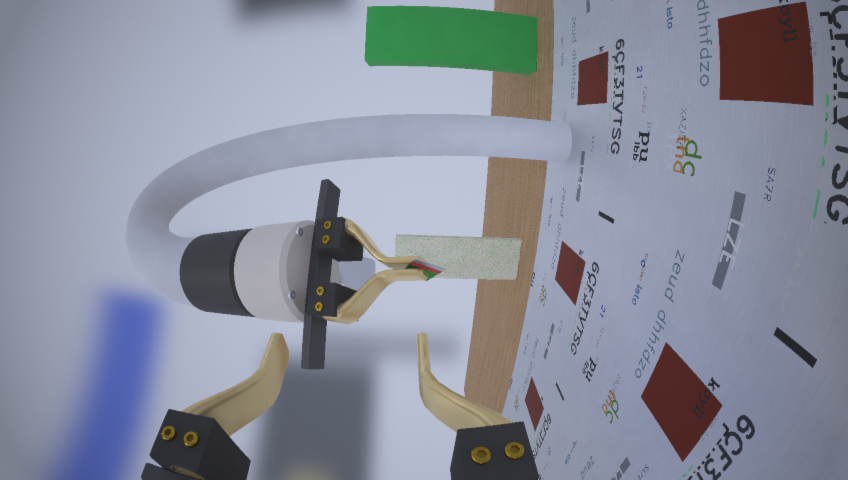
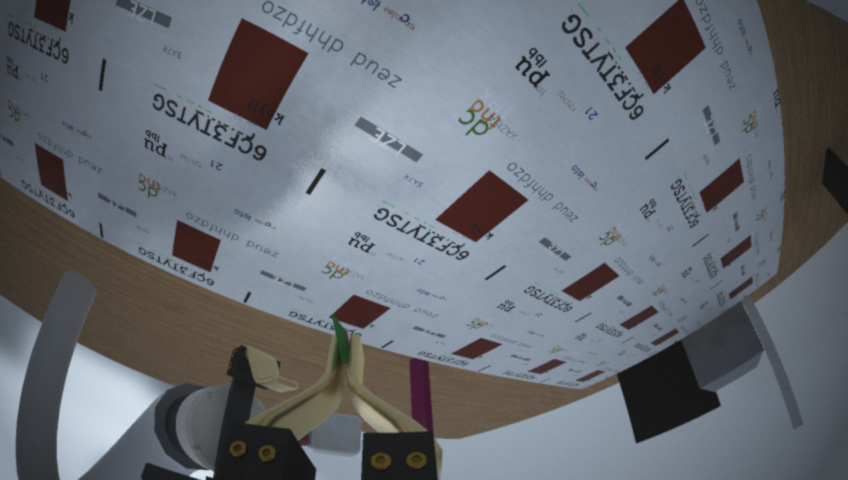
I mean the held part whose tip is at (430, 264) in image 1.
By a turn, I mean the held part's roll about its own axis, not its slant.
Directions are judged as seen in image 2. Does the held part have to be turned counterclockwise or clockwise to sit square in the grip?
clockwise
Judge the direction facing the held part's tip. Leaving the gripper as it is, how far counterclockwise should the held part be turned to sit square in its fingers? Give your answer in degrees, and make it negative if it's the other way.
14.1
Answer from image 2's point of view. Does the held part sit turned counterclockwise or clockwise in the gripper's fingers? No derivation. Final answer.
counterclockwise
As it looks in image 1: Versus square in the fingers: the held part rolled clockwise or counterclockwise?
clockwise
